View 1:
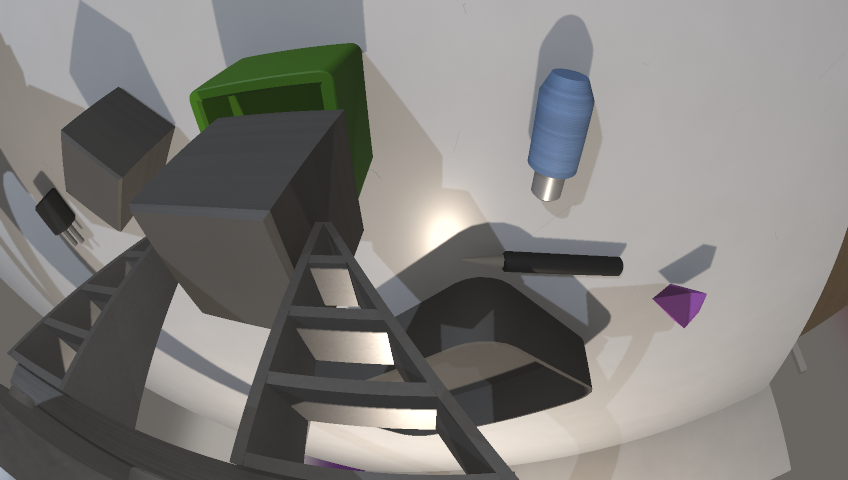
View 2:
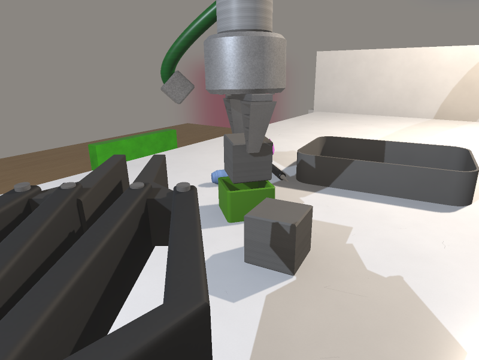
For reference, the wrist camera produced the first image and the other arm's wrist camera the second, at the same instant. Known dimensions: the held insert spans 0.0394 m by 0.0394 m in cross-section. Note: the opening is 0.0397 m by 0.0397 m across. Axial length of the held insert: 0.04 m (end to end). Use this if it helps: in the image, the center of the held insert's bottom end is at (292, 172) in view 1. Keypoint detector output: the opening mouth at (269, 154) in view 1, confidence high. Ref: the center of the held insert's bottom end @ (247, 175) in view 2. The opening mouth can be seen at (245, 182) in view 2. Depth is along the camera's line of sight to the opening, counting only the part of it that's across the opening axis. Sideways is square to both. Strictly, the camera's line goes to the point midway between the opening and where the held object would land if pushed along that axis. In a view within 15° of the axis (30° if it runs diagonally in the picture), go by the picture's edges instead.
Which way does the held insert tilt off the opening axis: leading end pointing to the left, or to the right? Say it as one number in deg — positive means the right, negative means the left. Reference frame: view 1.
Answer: 3
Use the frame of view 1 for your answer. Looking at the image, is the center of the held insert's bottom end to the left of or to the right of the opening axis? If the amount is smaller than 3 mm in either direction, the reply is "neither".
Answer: Right
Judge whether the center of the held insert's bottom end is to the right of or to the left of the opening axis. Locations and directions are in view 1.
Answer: Right
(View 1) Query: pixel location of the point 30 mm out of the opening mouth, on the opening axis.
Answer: (222, 221)
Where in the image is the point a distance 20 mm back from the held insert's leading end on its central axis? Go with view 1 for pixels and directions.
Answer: (260, 218)
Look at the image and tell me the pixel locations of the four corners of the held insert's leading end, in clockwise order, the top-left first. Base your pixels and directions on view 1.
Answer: (224, 119), (341, 112), (360, 224), (259, 216)
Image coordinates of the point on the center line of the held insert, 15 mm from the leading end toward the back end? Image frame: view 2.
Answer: (247, 161)
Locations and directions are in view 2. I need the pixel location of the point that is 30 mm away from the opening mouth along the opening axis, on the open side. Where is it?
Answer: (245, 153)
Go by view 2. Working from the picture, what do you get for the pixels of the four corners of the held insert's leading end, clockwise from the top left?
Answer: (225, 170), (258, 167), (270, 180), (233, 183)
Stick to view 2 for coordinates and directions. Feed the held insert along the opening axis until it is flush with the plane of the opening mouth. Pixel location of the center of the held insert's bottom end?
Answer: (247, 179)
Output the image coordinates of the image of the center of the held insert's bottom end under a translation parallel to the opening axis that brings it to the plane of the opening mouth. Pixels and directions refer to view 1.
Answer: (297, 164)
